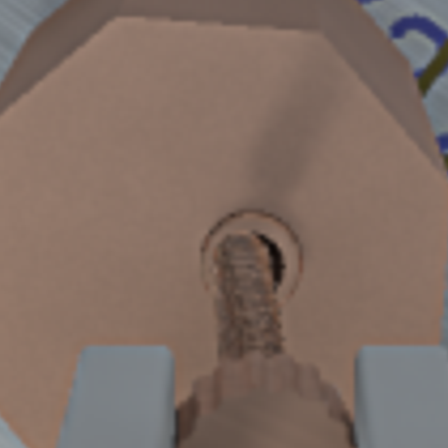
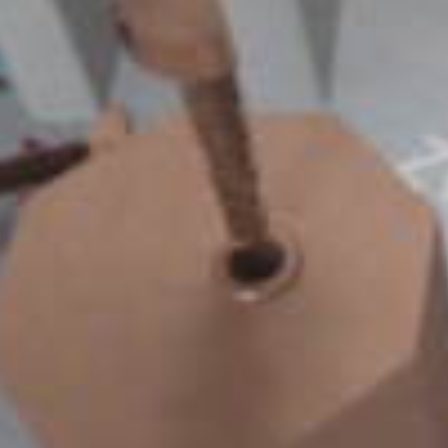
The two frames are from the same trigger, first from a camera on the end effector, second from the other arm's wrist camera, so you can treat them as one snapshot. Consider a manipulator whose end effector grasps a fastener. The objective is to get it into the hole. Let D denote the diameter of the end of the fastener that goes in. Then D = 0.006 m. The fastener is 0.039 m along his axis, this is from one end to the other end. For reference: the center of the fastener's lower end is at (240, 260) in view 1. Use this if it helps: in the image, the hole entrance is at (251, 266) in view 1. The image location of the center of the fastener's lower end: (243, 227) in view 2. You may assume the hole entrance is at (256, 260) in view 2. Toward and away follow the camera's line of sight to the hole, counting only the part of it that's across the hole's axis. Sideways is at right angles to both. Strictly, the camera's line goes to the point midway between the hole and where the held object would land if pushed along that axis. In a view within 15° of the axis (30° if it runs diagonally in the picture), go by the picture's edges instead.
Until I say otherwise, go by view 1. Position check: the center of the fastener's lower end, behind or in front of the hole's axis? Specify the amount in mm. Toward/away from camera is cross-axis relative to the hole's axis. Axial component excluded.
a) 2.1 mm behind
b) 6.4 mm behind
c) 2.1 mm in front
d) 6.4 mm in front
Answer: c
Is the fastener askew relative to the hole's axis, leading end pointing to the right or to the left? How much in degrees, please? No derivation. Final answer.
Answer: left, 4°
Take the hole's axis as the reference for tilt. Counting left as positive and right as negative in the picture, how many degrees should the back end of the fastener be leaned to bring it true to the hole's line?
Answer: 4°
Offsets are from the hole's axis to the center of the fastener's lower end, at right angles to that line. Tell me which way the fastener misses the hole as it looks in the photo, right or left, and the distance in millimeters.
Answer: Left, 1.1 millimeters
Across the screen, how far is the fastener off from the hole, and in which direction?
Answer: 1.1 mm to the left
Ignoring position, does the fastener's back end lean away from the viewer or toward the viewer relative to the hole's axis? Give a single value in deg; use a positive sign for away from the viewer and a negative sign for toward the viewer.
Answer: +1
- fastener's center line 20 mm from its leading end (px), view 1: (251, 358)
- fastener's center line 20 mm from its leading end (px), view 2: (216, 115)
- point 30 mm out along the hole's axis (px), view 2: (198, 86)
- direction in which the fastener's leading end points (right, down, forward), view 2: [-0.03, 0.63, 0.78]
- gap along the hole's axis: 3.6 mm
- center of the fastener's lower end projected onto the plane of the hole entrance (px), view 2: (249, 245)
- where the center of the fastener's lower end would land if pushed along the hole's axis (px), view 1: (240, 245)
